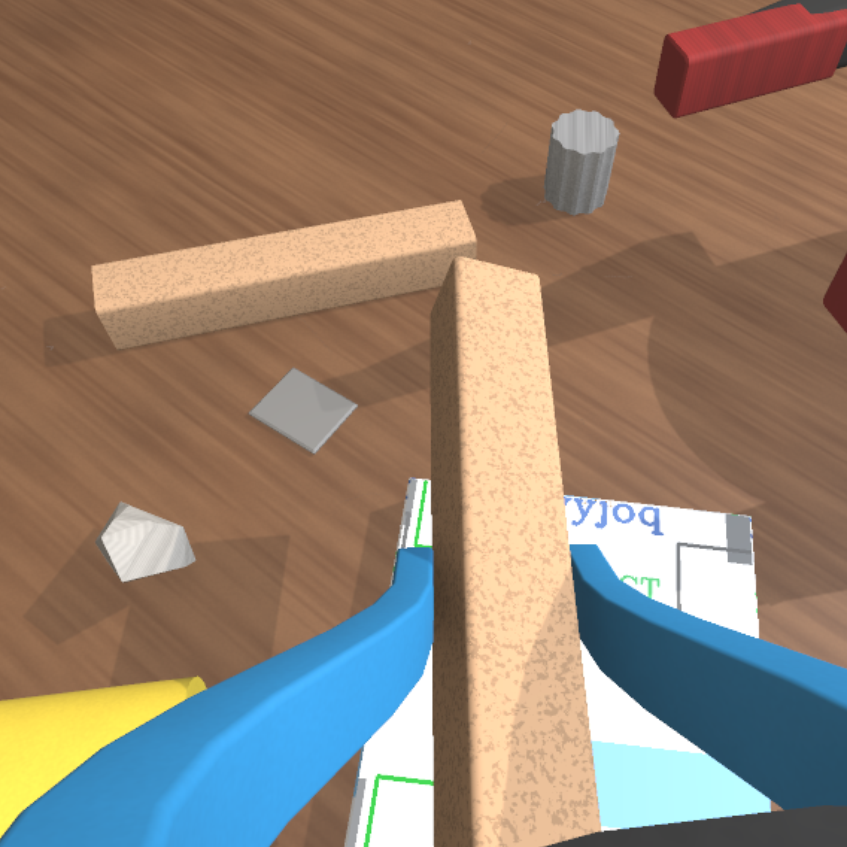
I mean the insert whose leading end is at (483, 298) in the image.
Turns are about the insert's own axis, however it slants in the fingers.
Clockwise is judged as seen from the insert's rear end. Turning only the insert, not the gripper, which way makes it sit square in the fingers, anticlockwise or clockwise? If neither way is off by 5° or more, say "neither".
Anticlockwise

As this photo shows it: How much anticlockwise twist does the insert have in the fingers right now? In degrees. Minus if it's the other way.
-17
